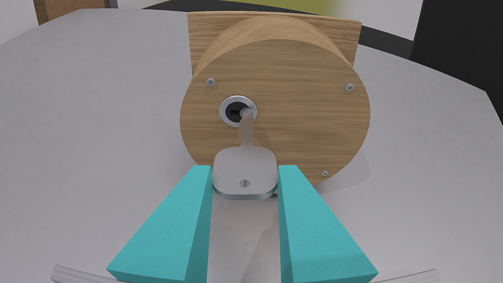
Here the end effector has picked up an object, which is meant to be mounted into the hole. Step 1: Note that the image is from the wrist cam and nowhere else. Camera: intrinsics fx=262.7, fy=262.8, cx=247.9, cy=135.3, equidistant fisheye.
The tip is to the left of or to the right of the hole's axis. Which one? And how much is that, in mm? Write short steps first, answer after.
Tip at (245, 109), hole at (237, 112)
Gap along the axis ≈ 0.2 mm
Pushed straight in, it lands at (245, 109)
Its miss has a component of 7.7 px to the right
Scale that way ≈ 1.84 px/mm
Offset = 7.7 / 1.84 = 4.2 mm
So: Right, 4.2 mm
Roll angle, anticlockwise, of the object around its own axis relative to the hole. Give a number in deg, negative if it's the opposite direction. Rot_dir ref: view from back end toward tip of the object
2
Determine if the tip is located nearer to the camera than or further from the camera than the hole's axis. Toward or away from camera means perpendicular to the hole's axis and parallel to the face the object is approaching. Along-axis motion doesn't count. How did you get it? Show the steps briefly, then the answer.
Tip at (245, 109), hole at (237, 112)
Gap along the axis ≈ 0.2 mm
Pushed straight in, it lands at (245, 109)
Its miss has a component of 3.3 px nearer to the camera
Scale that way ≈ 1.51 px/mm
Offset = 3.3 / 1.51 = 2.2 mm
So: Nearer
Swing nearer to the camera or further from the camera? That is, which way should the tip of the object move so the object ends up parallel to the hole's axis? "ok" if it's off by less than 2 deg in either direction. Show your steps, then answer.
Tip at (245, 109)
50 mm back along its center line: (244, 182)
If it were straight, that would be at (243, 180)
The difference has a component of 1.4 px further from the camera
At about 1.62 px/mm, that's 1.4 / 1.62 = 0.9 mm
Its back end leans asin(0.9 / 50) = 1° that way, so its tip points nearer to the camera
So: ok
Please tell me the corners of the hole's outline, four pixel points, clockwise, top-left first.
(230, 109), (245, 110), (245, 115), (230, 114)
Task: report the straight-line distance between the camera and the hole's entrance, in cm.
14.4 cm
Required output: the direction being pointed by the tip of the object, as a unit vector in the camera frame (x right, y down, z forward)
[0.00, -0.65, 0.76]
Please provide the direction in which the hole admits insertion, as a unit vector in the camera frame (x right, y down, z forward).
[0.01, -0.64, 0.77]
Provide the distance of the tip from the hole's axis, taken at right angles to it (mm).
4.7 mm
